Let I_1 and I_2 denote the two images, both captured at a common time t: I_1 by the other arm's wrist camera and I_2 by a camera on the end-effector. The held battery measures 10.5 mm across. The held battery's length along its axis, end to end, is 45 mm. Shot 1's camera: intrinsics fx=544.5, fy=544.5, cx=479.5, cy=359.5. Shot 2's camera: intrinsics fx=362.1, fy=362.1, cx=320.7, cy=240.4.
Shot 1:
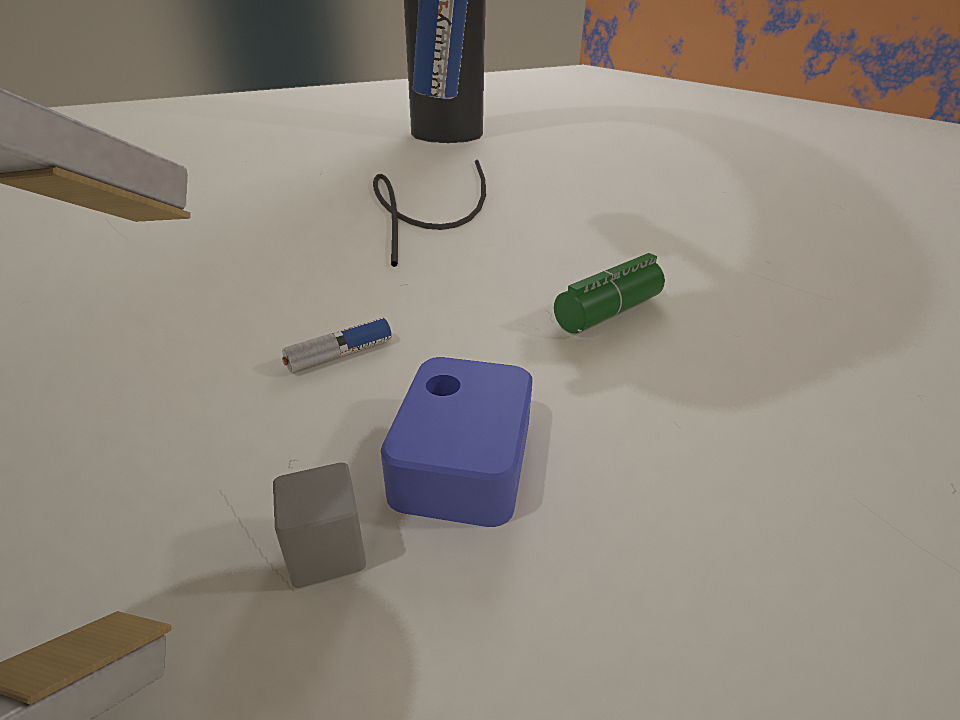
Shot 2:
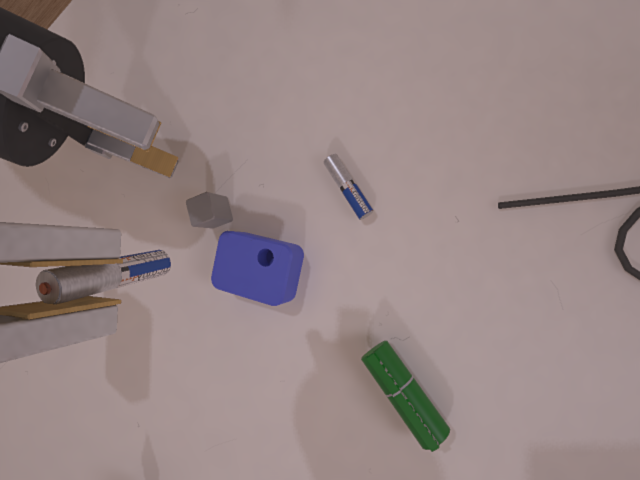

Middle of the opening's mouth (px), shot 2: (265, 257)
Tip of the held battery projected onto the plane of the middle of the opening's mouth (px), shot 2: (263, 257)
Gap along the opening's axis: 87.5 mm
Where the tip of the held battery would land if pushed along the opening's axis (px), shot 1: (443, 387)
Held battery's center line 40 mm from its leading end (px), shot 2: (61, 284)
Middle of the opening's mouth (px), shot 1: (443, 385)
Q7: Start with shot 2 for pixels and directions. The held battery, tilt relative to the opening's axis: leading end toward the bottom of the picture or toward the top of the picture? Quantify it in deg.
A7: Up, 7.4°
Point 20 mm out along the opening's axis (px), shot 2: (249, 258)
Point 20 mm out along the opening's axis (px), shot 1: (441, 333)
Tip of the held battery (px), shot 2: (160, 262)
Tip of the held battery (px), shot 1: (434, 93)
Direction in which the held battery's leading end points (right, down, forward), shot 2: [0.32, -0.11, 0.94]
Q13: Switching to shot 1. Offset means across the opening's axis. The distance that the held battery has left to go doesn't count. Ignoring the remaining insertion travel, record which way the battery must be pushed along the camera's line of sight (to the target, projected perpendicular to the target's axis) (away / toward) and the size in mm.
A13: Away, 1.2 mm
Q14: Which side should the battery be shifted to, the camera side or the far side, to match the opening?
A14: The far side, 1.2 mm.
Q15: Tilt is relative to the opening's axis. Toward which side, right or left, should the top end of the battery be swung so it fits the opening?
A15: left
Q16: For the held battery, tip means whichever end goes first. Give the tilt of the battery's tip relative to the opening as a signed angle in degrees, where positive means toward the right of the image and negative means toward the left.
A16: -7.4°
